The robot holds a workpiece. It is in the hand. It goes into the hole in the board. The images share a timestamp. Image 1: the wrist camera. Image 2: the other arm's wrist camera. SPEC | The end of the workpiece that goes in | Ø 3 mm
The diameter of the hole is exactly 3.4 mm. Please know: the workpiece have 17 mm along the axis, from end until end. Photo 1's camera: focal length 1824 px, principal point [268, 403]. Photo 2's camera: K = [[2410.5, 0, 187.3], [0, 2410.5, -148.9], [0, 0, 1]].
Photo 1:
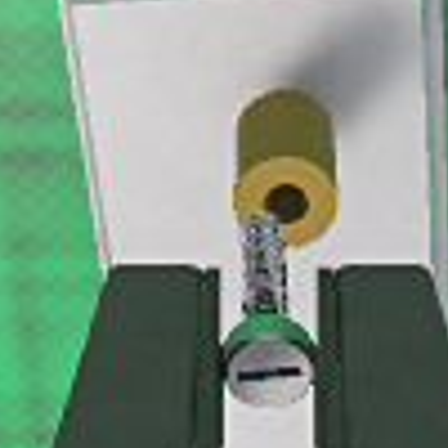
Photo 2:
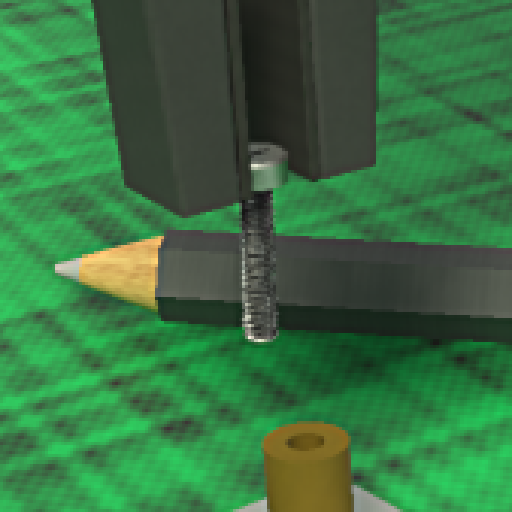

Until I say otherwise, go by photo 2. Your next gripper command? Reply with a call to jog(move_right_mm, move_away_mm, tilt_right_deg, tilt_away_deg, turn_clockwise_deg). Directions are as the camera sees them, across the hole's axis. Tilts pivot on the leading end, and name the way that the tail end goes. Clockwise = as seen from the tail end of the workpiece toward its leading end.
jog(3.1, -2.0, -2, 0, 0)
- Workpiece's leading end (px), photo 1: [261, 229]
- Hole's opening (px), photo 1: [285, 204]
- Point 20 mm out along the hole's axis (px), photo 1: [288, 356]
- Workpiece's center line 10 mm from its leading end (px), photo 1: [266, 311]
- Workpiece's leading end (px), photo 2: [261, 335]
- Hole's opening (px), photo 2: [305, 442]
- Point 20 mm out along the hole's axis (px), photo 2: [289, 227]
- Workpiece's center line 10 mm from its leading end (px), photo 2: [257, 227]
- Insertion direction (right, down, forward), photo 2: [0.08, 0.97, 0.21]
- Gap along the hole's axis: 9.4 mm
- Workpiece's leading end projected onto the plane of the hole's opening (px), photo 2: [269, 434]
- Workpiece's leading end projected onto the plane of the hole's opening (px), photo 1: [262, 164]
